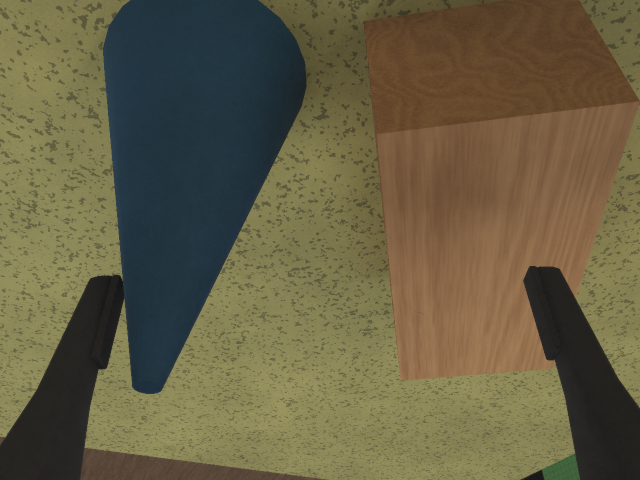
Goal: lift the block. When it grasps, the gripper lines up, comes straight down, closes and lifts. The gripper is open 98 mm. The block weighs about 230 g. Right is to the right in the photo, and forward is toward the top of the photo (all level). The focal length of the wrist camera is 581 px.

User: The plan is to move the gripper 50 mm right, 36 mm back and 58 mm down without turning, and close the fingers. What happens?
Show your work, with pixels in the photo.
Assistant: Open fingertips: (322, 207) and (597, 201)
Their height above the table: 15 mm
Way in: clear.
The fingers overlap it by 36 mm from their tips.
Width at the pads: 60 mm
Once gripped, the pads press on it about 5° from head-on.
Weight: about 230 g
Center of mass: (471, 220), 4 mm horizontally from the middle of where it's gripped
The pads can hold that.
Answer: It's held firmly, and lifts cleanly.
